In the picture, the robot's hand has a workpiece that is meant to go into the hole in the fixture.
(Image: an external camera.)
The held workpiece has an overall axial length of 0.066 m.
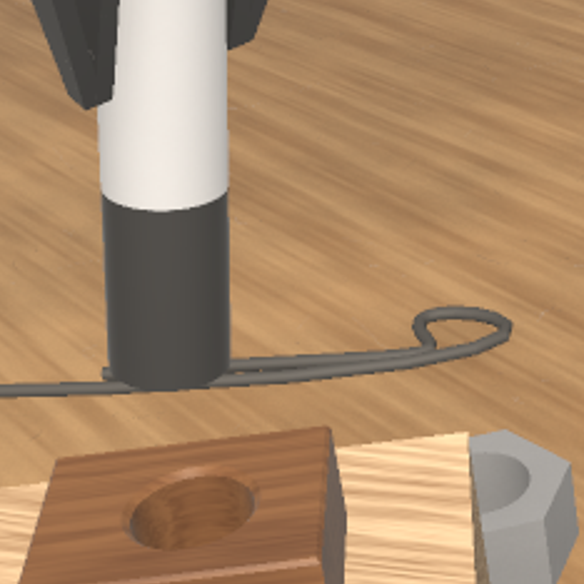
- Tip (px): (169, 363)
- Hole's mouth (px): (190, 506)
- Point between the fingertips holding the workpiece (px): (163, 66)
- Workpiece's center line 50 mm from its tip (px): (161, 48)
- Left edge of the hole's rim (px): (128, 522)
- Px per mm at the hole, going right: 6.6
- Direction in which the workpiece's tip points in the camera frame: [-0.03, 0.93, 0.37]
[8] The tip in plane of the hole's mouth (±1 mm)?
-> No
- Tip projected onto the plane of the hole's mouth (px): (198, 491)
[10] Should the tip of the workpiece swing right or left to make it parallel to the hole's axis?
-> Right
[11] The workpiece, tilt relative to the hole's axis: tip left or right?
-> Left
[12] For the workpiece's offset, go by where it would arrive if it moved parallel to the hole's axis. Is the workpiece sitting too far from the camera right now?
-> Yes
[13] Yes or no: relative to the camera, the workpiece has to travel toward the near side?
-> Yes
